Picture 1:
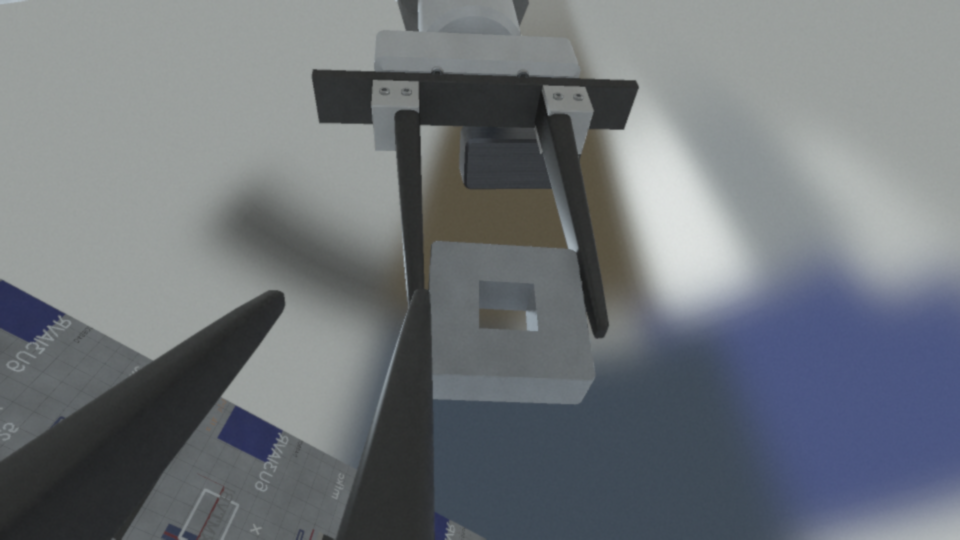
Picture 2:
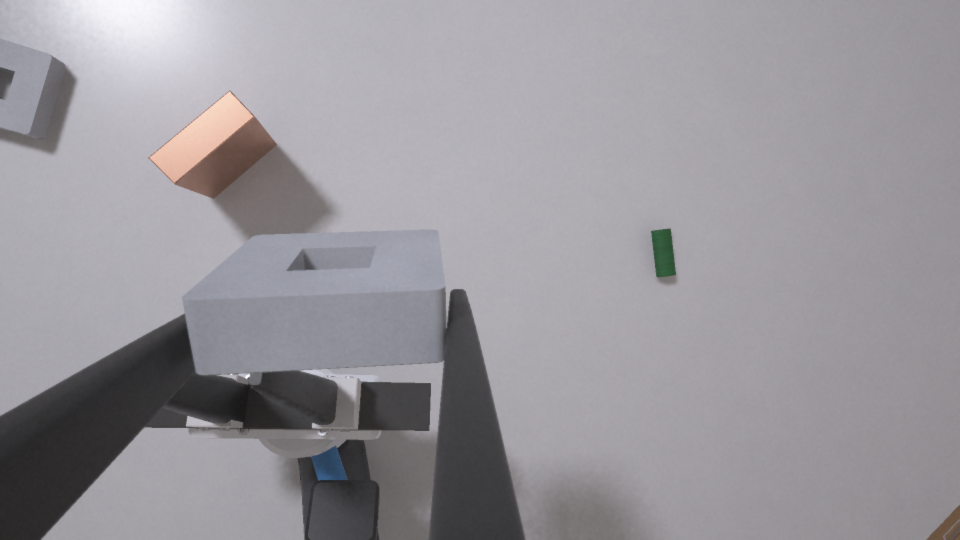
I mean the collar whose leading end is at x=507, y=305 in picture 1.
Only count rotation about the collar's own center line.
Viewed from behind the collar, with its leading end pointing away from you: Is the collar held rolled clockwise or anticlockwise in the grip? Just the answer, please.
anticlockwise

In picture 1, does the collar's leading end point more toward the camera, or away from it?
toward

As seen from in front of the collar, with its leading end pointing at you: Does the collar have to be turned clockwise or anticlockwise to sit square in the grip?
anticlockwise

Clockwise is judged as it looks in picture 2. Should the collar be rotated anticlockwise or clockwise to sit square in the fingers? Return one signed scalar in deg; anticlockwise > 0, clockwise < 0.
-4
